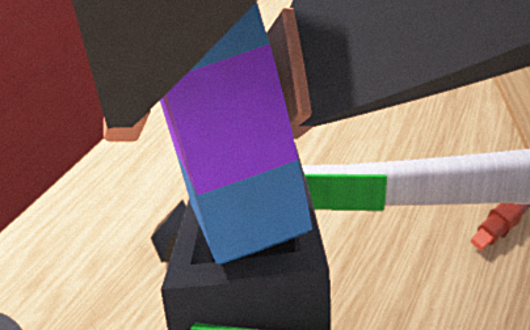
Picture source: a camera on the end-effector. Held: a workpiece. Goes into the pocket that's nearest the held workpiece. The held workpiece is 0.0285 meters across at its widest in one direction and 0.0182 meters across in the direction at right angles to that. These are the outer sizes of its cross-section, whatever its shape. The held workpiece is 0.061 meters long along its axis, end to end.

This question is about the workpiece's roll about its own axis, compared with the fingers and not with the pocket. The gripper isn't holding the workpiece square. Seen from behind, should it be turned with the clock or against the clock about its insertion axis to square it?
It should be turned against the clock.
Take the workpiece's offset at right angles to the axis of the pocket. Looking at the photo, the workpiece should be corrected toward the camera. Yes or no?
No
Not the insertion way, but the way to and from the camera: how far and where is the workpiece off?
7.1 mm too close to the camera
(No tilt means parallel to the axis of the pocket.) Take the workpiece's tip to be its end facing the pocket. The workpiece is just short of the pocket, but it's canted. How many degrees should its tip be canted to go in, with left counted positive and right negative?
+6°
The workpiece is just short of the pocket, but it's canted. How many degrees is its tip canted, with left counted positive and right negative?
-6°
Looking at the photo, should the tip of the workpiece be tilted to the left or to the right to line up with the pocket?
To the left.
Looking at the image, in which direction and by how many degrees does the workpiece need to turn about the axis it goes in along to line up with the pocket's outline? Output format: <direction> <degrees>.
clockwise 15
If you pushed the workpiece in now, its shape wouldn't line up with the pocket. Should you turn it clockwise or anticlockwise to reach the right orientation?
Turn it clockwise.
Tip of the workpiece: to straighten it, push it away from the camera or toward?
Toward
